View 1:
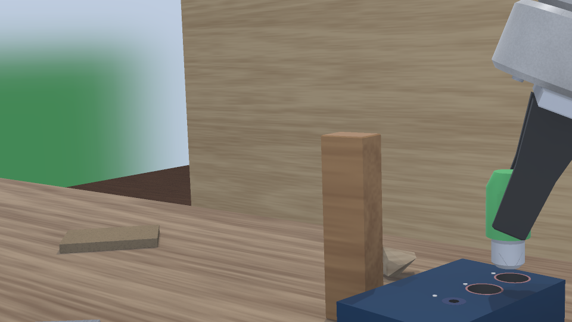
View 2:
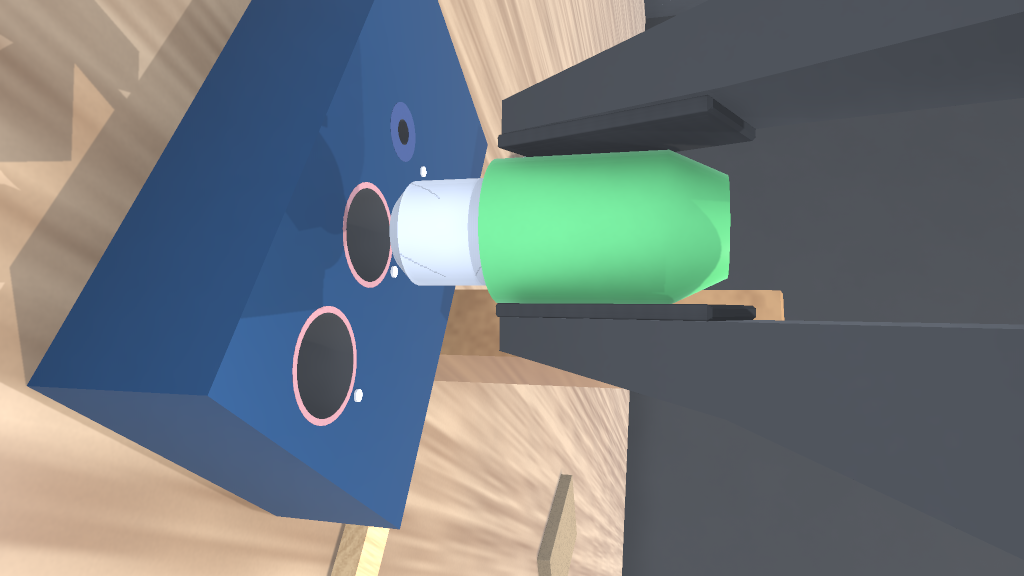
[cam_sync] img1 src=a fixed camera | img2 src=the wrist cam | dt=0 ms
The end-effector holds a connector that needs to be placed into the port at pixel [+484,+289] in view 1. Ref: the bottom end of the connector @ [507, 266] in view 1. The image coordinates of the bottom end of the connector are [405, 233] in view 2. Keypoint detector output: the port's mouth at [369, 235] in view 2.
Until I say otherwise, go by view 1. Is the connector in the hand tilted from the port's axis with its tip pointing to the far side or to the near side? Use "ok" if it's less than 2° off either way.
ok

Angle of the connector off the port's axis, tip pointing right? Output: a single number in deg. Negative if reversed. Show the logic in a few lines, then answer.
Tip at [507, 266]
30 mm back along its center line: [508, 200]
If it were straight, that would be at [508, 200]
The difference has a component of 0.1 px right
At about 2.33 px/mm, that's 0.1 / 2.33 = 0.0 mm
Its rear end leans asin(0.0 / 30) = 0° that way
So: 0

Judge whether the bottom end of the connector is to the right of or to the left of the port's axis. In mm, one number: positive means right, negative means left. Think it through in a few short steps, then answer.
Tip at [507, 266], port at [484, 289]
Gap along the axis ≈ 10.9 mm
Pushed straight in, it lands at [507, 289]
Its miss has a component of 23.3 px right
Scale that way ≈ 2.28 px/mm
Offset = 23.3 / 2.28 = 10.2 mm
So: +10.2
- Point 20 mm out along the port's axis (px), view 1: [484, 246]
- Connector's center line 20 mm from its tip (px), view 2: [543, 230]
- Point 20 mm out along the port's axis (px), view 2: [488, 232]
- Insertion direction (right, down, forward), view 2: [-0.96, 0.00, 0.26]
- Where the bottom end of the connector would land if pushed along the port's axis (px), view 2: [336, 235]
